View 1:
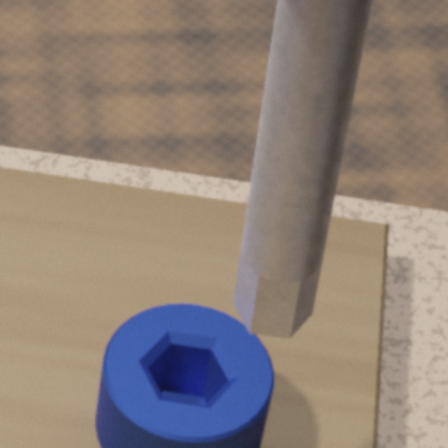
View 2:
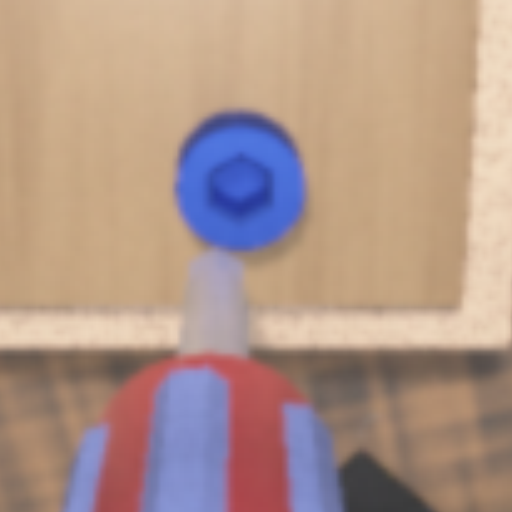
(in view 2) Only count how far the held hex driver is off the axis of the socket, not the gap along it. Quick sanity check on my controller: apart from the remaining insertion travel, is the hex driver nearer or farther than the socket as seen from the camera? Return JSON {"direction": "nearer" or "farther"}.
{"direction": "farther"}
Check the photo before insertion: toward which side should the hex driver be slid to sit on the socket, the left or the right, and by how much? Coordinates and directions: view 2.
The right, 4.0 mm
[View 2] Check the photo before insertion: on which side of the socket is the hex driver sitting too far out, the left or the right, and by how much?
The left, 4.0 mm
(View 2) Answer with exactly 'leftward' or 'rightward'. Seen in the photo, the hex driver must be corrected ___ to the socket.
rightward
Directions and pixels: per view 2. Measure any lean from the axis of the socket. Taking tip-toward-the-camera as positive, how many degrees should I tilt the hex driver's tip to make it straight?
1.7 degrees
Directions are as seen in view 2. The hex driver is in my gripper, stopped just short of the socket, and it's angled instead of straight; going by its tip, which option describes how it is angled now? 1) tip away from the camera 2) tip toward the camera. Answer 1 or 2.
1
